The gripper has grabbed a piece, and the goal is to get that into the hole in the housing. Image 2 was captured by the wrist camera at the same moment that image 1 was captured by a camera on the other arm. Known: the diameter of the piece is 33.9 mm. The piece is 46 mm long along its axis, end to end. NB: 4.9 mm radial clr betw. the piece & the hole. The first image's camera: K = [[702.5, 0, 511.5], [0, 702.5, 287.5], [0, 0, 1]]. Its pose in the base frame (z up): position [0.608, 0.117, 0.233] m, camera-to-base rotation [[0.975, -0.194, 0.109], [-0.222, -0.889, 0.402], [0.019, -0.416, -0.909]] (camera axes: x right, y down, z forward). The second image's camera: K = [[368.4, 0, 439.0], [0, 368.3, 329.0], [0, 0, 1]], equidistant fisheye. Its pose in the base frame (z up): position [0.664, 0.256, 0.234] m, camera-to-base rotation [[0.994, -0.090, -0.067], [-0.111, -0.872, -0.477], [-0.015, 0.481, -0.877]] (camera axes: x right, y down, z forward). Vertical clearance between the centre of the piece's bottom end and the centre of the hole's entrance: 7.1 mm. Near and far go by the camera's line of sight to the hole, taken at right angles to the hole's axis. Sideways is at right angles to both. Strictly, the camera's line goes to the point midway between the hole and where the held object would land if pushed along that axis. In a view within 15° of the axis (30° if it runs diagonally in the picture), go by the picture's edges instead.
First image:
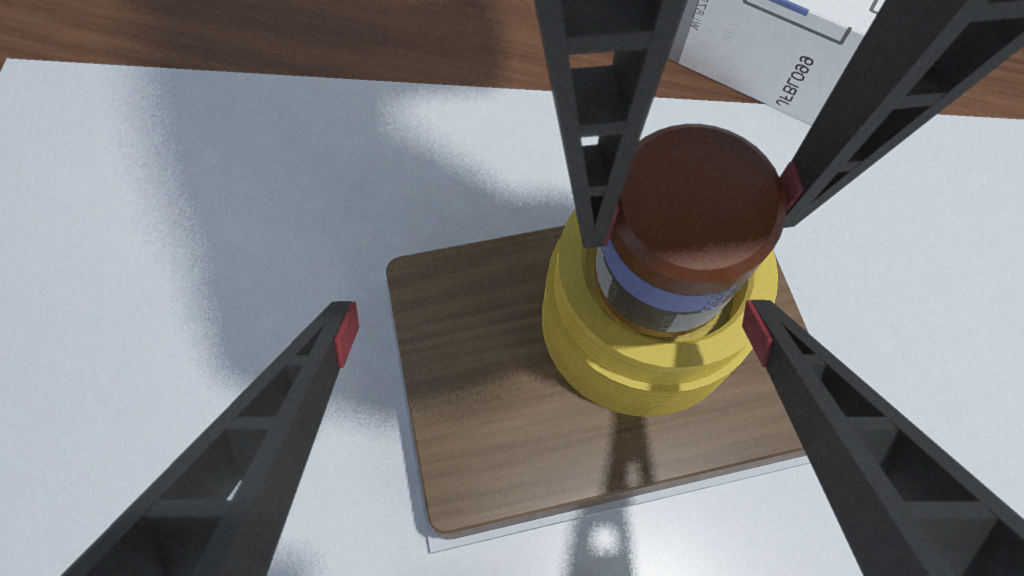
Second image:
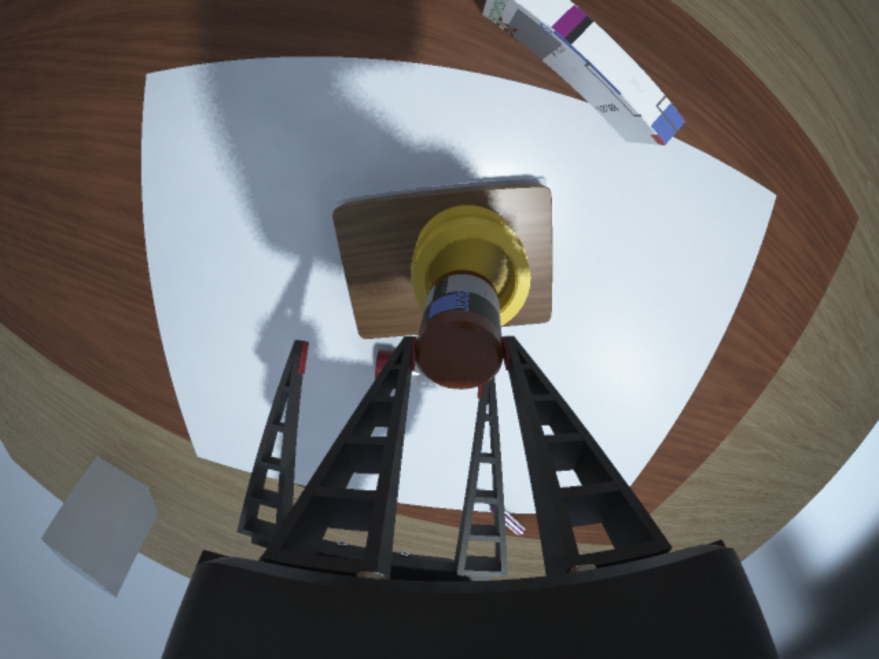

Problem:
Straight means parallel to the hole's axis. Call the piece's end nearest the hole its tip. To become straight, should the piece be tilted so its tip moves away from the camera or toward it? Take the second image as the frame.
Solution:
It should be tilted so its tip moves away from the camera.
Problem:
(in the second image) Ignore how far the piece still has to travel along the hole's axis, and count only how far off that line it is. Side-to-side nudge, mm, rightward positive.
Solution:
5 mm
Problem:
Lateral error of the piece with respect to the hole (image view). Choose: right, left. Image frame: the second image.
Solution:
Left
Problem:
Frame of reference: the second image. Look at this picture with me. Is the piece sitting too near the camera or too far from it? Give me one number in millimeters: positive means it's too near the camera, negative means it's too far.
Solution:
-5 mm
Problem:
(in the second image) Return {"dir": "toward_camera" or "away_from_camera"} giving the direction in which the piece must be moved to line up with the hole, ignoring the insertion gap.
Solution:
{"dir": "toward_camera"}
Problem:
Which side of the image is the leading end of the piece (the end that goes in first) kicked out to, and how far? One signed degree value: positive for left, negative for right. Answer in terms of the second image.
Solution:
-5°
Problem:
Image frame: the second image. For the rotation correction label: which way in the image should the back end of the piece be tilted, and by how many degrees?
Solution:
Right, 5°
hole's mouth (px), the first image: (667, 262)
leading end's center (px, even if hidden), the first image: (661, 273)
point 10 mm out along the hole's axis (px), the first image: (676, 244)
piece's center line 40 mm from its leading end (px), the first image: (693, 208)
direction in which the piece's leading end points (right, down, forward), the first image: [0.04, 0.31, 0.95]
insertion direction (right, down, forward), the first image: [-0.02, 0.42, 0.91]
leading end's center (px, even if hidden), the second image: (463, 299)
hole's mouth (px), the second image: (472, 282)
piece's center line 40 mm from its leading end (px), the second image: (459, 351)
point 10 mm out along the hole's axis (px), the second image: (473, 290)
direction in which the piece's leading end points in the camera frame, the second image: [0.09, -0.57, 0.82]
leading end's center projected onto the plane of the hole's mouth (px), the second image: (462, 293)
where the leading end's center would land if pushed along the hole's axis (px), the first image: (655, 285)
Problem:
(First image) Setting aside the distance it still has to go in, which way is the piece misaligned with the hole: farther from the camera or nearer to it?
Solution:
Nearer
